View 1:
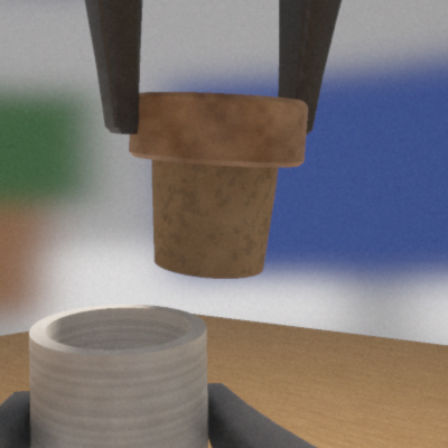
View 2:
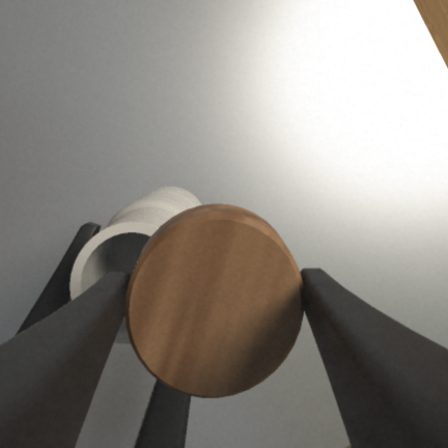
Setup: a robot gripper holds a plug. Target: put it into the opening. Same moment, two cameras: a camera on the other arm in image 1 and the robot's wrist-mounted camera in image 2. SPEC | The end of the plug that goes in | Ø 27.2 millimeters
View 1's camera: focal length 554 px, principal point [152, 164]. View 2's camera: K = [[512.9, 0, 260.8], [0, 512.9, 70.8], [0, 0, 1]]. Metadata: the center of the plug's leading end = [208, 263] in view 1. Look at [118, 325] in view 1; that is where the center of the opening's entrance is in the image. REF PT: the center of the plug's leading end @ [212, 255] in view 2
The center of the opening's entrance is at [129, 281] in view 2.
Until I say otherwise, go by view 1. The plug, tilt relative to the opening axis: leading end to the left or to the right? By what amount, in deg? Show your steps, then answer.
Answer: Leading end at [208, 263]
30 mm back along its center line: [216, 129]
If it were straight, that would be at [206, 129]
The difference has a component of 9.6 px to the right
At about 4.52 px/mm, that's 9.6 / 4.52 = 2.1 mm
Its tail end leans asin(2.1 / 30) = 4° that way, so its leading end points to the left
Answer: 4 degrees left
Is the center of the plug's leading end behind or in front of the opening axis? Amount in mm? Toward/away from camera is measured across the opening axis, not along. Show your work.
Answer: View 1: leading end at [208, 263], opening at [118, 325]
View 2: leading end at [212, 255], opening at [129, 281]
Let g be the gap along the axis, d the offset away from view 1's camera, and s the offset to the right in view 1
s ≈ 18.7 mm
In view 1 it looks 12.6 mm out along the axis: 0.96 g + 0.27 d - 0.02 s = 12.6
In view 2 it looks -17.5 mm out along the axis: 0.27 g - 0.94 d - 0.19 s = -17.5
Solving: g = 8.6 mm, d = 17.3 mm
Answer: 17.3 mm behind
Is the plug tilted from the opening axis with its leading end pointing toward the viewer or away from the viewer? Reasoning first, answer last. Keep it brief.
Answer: If it were straight, the plug would be seen about 80° from end-on
It's seen about 76° from end-on
Its tail end leans 80 - 76 = 4° toward the viewer, so its leading end points away from the viewer
Answer: away
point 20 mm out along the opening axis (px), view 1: [117, 222]
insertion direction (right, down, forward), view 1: [0.02, 1.00, 0.00]
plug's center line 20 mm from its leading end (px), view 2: [214, 279]
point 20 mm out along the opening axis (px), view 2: [116, 301]
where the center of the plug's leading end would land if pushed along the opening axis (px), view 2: [212, 250]
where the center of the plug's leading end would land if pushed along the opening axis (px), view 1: [208, 302]
